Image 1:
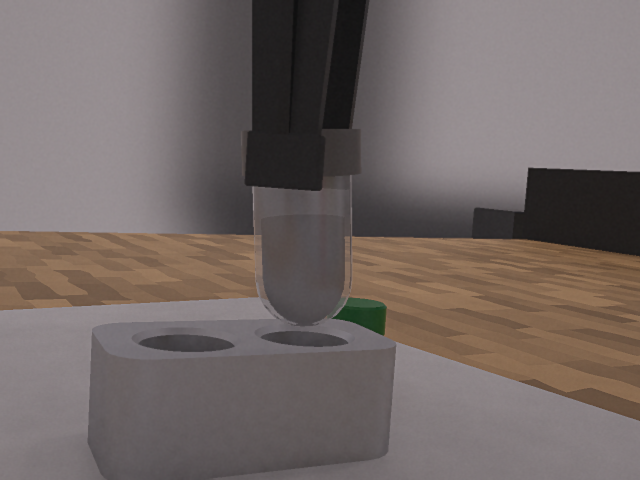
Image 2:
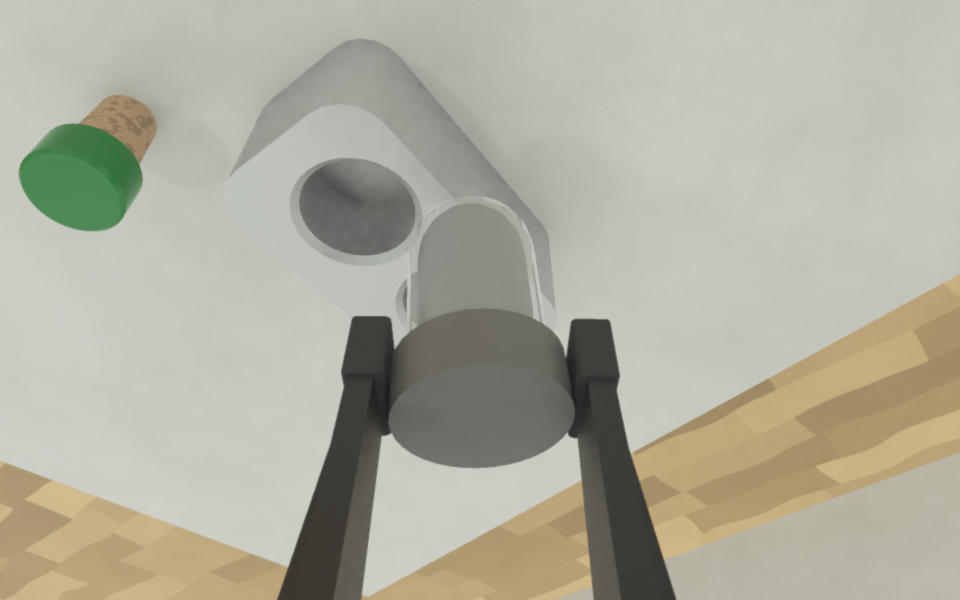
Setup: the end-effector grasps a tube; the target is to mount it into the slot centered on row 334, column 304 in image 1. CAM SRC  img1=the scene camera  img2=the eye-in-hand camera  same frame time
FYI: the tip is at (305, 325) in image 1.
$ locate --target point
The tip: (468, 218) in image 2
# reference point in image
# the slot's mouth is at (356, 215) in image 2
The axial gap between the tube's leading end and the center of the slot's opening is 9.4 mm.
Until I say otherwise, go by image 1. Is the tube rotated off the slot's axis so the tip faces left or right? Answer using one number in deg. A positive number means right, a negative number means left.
+5
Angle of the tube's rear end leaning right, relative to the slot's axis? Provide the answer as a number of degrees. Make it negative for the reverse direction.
-5
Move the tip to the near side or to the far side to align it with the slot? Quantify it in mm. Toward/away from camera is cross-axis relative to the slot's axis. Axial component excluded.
Far side, 29.6 mm
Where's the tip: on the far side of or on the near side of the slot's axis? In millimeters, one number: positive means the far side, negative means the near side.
-29.6
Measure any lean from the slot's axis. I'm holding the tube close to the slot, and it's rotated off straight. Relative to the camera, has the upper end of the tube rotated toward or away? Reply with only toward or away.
toward
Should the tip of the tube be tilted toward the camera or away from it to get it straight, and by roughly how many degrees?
Toward the camera, 3°
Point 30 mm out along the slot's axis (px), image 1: (310, 246)
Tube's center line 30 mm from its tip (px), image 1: (302, 224)
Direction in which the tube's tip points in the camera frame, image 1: [0.02, 0.99, 0.14]
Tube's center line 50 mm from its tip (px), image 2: (480, 389)
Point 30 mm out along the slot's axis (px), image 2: (337, 295)
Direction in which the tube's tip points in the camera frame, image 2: [-0.05, -0.73, 0.68]
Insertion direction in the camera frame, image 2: [0.01, -0.68, 0.73]
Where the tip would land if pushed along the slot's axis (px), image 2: (469, 196)
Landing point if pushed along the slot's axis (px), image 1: (303, 356)
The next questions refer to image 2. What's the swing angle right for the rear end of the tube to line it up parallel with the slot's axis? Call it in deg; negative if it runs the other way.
-4
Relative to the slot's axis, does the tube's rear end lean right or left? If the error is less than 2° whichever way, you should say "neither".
Right
